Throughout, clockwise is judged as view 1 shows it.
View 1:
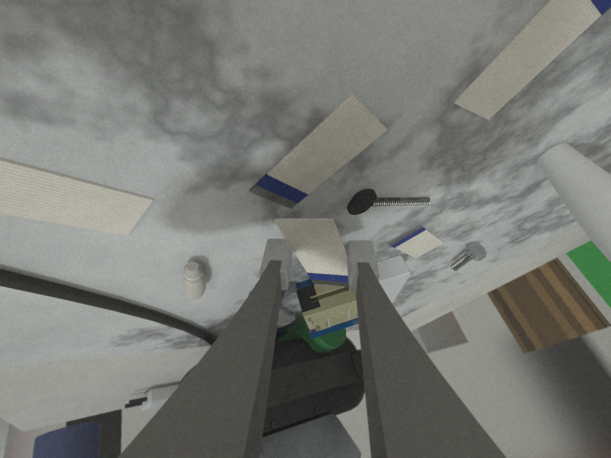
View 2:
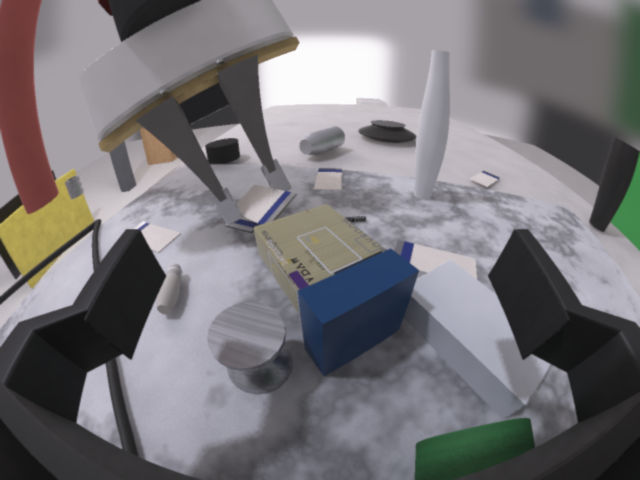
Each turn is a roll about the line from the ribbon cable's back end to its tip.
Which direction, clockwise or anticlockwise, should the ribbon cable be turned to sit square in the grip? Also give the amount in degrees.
13° anticlockwise
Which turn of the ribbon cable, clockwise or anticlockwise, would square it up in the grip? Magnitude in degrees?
13° anticlockwise
